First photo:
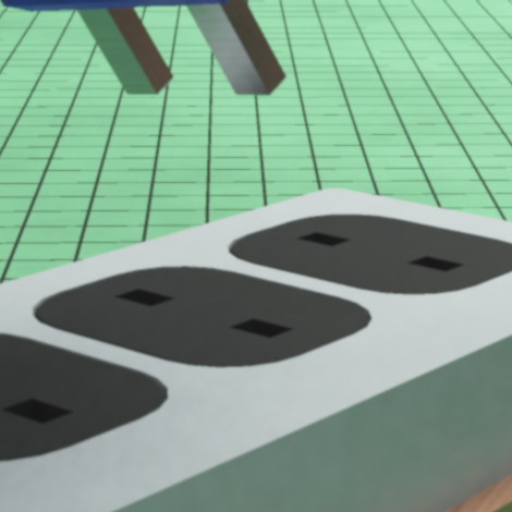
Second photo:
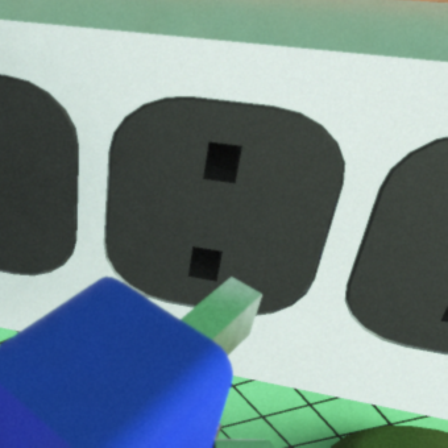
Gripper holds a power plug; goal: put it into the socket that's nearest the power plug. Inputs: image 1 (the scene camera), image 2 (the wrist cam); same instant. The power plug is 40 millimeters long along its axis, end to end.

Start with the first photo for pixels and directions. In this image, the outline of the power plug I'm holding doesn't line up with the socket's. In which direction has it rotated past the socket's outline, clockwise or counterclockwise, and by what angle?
Clockwise, 2°.
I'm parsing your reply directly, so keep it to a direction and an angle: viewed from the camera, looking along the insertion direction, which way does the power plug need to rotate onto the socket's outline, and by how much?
counterclockwise 2°
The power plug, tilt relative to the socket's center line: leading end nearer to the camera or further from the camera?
Further
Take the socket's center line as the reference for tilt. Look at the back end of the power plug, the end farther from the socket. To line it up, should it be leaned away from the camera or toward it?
Away
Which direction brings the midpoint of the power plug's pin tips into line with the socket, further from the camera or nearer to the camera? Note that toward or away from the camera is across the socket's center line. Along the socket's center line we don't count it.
Nearer
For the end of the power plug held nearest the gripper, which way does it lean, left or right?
left
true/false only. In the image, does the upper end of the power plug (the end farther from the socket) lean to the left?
true
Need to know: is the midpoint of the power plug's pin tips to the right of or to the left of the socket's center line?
Right
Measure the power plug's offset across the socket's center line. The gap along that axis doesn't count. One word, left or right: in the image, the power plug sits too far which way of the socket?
right
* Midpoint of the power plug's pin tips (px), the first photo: (205,88)
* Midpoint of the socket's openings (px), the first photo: (201,312)
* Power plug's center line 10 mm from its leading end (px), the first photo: (171,28)
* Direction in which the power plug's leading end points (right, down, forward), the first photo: [0.40, 0.75, 0.53]
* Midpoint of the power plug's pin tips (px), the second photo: (223,370)
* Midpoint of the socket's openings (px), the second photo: (213,216)
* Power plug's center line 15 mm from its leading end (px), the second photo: (154,437)
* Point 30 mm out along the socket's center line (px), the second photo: (202,363)
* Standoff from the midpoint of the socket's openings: 31.1 mm
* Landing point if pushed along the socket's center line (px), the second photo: (229,214)
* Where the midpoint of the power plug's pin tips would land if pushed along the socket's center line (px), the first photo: (208,306)
